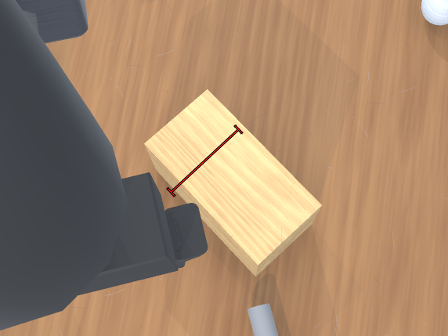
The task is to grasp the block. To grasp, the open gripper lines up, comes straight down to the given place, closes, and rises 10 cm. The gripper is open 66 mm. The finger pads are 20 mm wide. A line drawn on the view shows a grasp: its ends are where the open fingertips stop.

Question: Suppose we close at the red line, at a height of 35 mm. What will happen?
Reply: It's held firmly, and lifts cleanly.
